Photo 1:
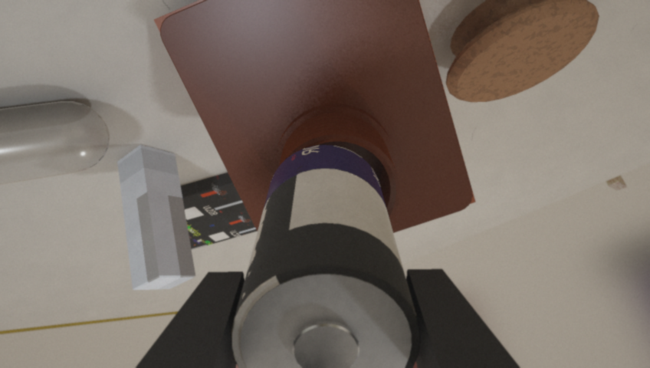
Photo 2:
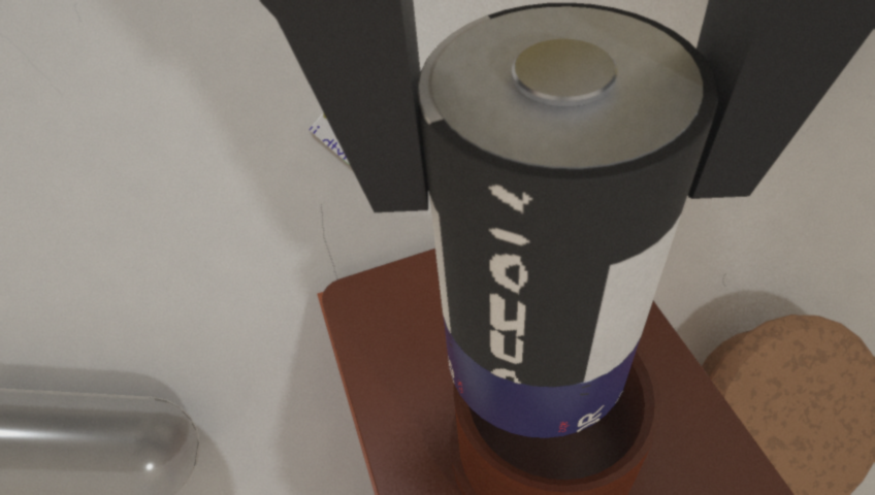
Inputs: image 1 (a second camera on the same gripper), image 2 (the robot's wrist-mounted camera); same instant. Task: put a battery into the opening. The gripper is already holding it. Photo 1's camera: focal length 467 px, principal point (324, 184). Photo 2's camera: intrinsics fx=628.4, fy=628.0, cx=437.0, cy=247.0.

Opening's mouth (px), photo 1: (336, 194)
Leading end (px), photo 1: (324, 197)
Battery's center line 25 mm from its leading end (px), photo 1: (325, 241)
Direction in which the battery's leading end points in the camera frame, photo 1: [0.00, -0.39, 0.92]
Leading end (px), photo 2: (536, 353)
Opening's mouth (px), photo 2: (555, 388)
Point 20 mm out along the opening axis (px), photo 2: (563, 333)
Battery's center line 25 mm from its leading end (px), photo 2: (544, 271)
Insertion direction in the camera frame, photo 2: [0.07, 0.64, 0.77]
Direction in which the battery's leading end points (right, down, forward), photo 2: [0.07, 0.64, 0.77]
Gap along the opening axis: 8.5 mm
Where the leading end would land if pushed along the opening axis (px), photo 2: (534, 375)
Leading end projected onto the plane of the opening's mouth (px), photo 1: (324, 186)
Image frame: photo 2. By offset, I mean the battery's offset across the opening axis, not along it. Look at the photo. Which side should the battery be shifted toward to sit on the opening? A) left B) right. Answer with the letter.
B
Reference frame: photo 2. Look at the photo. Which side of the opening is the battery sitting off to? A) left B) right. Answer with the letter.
A
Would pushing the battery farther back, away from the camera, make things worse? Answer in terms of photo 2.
Yes
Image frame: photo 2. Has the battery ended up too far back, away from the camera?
Yes
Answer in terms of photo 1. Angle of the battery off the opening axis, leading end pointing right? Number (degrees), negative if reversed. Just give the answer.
0
